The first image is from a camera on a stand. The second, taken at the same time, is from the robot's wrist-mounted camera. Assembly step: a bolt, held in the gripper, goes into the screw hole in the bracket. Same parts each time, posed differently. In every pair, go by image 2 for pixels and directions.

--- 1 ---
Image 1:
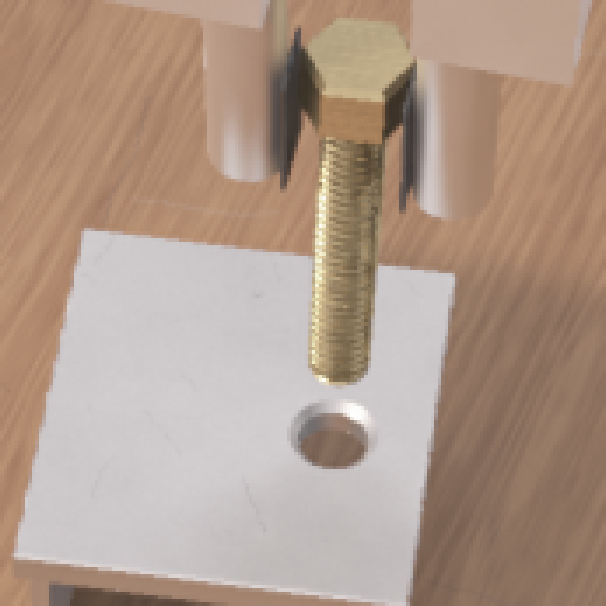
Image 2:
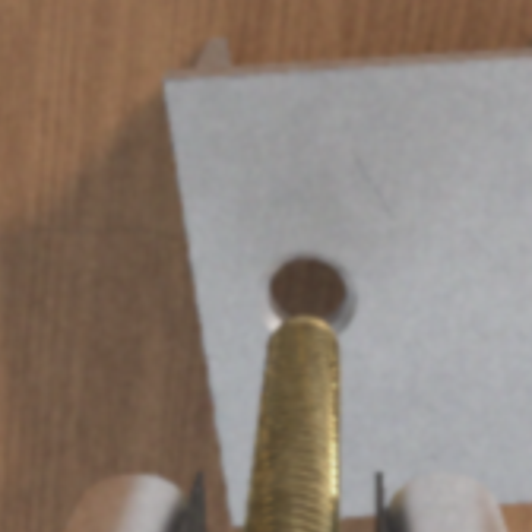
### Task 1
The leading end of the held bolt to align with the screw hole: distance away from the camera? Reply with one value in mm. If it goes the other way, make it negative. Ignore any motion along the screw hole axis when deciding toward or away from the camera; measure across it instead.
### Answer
0.0
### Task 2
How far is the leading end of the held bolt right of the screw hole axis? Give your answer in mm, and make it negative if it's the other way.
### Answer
0.0
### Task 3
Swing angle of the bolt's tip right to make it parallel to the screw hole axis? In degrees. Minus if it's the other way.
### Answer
0
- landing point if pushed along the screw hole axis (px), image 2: [307, 298]

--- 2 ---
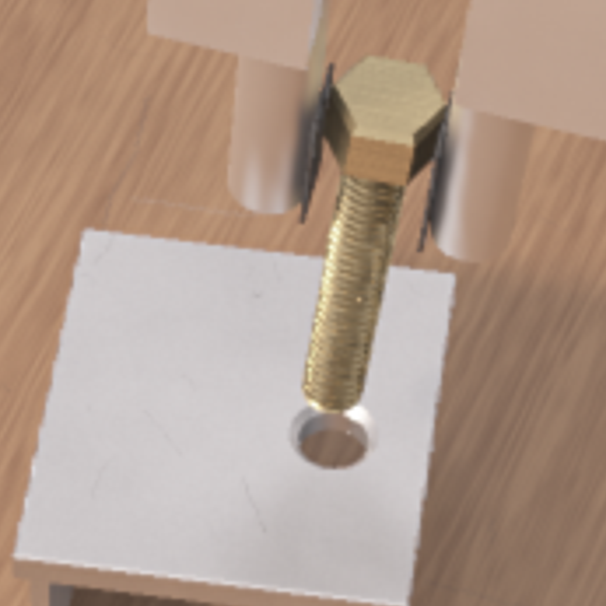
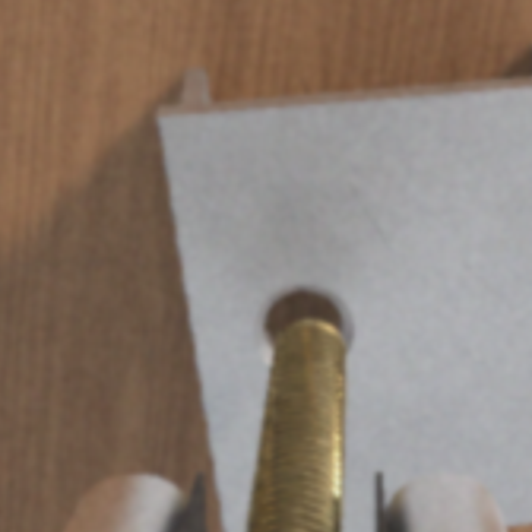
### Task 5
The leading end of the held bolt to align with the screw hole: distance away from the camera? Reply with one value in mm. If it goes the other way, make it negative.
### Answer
3.4
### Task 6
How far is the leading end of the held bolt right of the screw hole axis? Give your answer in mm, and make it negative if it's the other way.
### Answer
0.5
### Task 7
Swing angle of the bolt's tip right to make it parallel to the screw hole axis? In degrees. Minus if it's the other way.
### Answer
-5
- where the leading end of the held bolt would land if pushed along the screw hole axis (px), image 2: [305, 308]

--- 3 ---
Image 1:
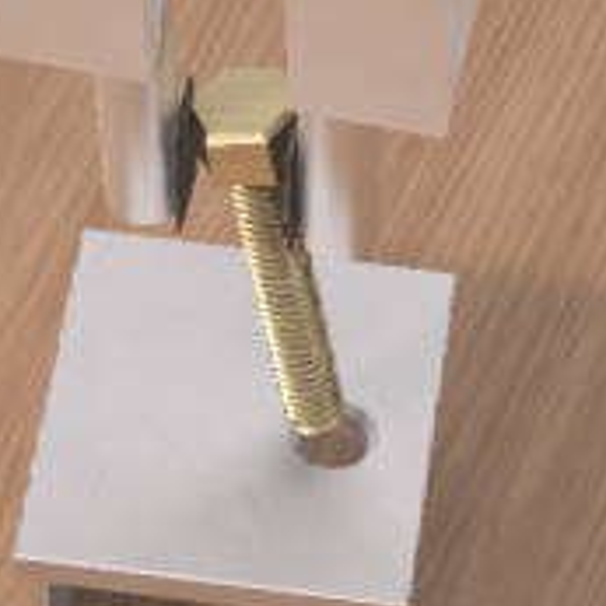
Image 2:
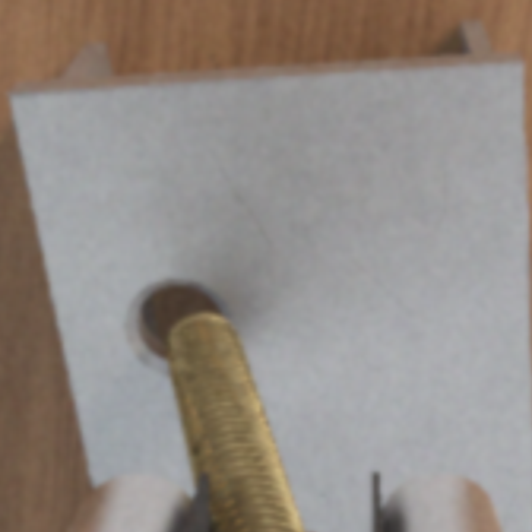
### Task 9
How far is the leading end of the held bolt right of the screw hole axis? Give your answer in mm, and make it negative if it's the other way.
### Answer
3.4
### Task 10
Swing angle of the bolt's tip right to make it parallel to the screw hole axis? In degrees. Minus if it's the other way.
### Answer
11
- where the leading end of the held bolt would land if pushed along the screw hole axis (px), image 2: [205, 335]

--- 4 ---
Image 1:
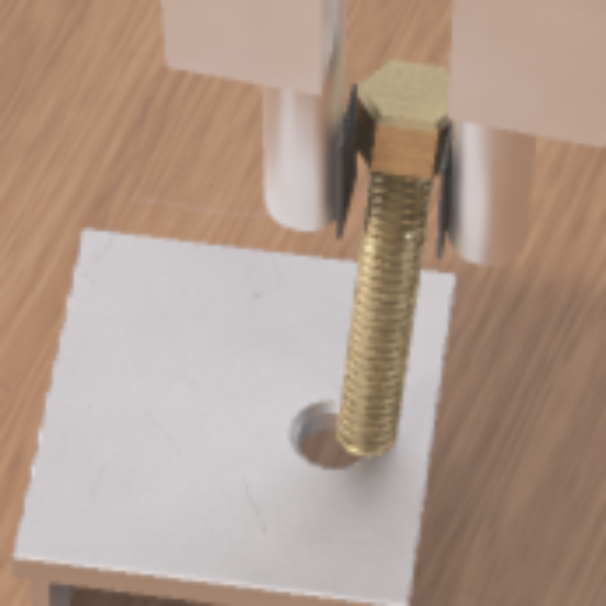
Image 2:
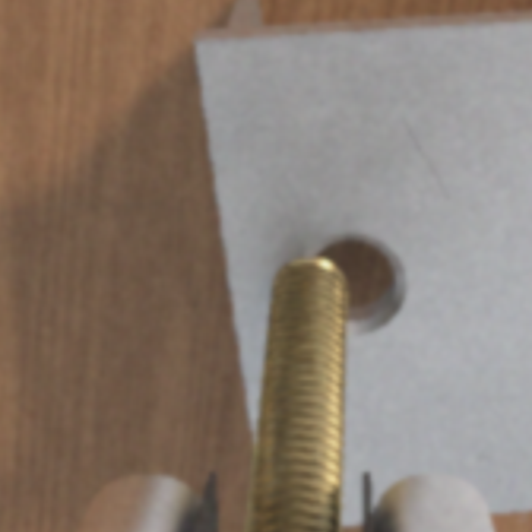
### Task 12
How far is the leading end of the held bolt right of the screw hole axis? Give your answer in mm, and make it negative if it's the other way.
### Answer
-5.3
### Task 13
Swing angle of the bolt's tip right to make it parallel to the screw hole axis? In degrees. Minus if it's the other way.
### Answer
-1
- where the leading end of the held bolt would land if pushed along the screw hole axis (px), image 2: [310, 285]
